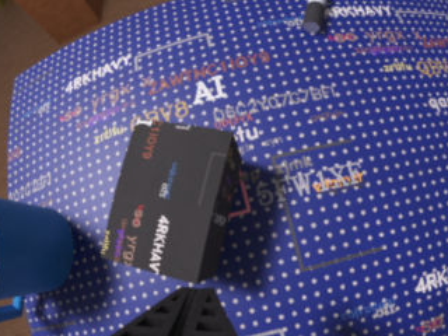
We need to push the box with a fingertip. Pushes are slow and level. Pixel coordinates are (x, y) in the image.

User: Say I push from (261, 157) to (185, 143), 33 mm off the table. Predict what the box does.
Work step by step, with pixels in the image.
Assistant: In the image, it goes mostly left.
The center of mass is at (177, 202).
The push's line passes above the center of mass.
Pushing left, above the center of mass, turns it counterclockwise.
Answer: It slides, and turns counterclockwise by about 35° (seen from above).
